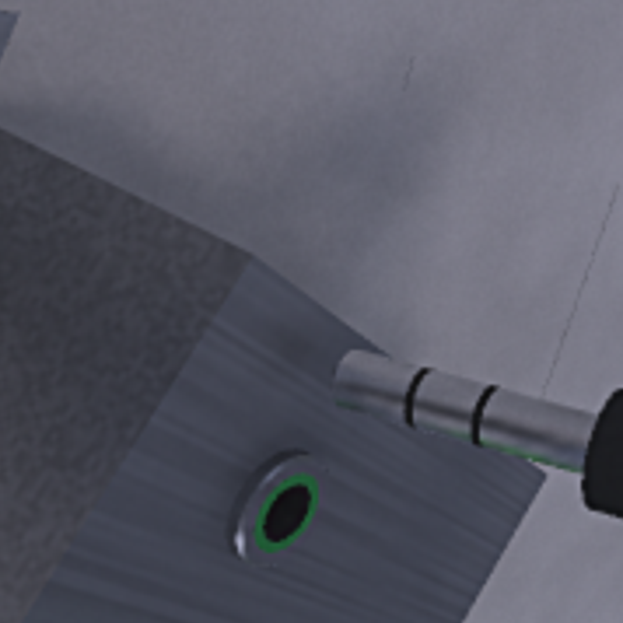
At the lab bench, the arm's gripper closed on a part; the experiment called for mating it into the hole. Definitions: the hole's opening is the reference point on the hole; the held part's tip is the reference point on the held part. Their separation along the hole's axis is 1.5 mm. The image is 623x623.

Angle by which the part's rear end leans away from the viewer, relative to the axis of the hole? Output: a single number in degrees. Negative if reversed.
5
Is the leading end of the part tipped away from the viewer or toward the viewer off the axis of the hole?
toward
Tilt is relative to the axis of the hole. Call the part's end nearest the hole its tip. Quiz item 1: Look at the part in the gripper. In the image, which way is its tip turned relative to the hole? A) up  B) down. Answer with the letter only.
B
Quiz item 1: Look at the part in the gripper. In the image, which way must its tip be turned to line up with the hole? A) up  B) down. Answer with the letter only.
A
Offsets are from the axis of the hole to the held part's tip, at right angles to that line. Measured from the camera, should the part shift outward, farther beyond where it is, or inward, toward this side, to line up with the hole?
Outward
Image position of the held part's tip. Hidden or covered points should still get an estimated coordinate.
(341, 376)
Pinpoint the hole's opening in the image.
(287, 512)
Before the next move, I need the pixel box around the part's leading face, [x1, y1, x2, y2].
[329, 356, 352, 397]
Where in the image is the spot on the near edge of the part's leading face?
(332, 370)
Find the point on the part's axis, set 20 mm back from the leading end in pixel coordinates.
(516, 424)
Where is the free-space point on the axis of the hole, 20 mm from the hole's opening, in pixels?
(432, 596)
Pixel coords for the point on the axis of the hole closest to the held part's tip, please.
(297, 519)
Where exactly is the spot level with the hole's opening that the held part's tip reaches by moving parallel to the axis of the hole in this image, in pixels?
(330, 370)
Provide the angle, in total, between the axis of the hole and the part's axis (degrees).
13
